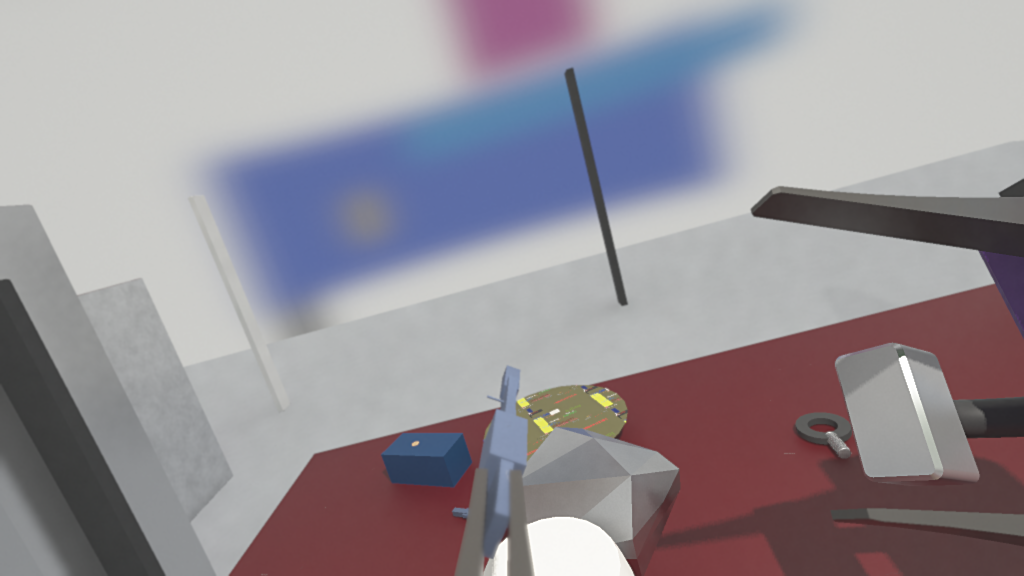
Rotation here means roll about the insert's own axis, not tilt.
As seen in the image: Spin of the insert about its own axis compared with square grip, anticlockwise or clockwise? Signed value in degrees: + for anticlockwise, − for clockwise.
-17.1
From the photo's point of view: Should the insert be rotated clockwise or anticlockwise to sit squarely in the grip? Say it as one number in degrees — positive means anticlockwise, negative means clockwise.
17.1
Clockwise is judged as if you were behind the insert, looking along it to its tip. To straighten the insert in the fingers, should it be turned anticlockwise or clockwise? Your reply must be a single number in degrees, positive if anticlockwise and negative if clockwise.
17.1
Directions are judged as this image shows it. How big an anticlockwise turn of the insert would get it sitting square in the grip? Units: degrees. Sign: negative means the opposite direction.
17.1
